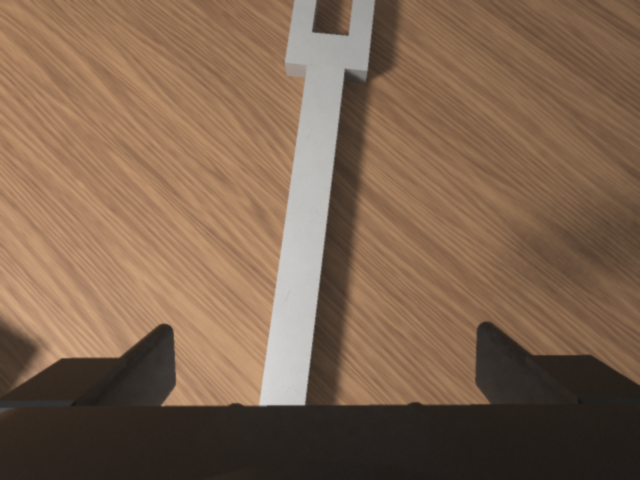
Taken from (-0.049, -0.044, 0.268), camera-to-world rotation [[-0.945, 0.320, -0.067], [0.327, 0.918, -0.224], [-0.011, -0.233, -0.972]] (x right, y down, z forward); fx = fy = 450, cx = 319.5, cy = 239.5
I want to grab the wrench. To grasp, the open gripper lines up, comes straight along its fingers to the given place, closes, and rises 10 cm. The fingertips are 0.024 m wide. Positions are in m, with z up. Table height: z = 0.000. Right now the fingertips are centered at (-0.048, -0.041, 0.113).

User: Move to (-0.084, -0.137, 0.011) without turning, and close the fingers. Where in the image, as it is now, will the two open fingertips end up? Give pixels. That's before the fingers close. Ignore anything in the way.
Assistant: (246, 179) and (411, 178)

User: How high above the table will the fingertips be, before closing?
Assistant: 0.011 m

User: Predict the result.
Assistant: It's held firmly, and lifts cleanly.

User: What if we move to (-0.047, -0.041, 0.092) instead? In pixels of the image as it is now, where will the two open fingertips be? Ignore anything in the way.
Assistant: (190, 357) and (454, 355)

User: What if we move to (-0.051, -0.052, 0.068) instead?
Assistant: (210, 329) and (439, 328)

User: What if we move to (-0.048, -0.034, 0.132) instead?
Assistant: (159, 382) and (507, 380)

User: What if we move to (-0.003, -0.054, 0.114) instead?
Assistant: (34, 365) and (336, 363)

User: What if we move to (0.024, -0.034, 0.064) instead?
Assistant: (53, 428) and (287, 427)

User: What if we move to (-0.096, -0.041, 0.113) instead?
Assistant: (312, 309) and (607, 307)
